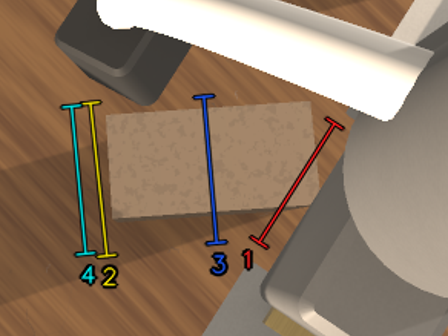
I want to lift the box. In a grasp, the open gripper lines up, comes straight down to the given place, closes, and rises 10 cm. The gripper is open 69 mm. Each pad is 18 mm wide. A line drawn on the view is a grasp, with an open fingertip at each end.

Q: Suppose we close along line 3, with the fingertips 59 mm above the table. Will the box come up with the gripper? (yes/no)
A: yes
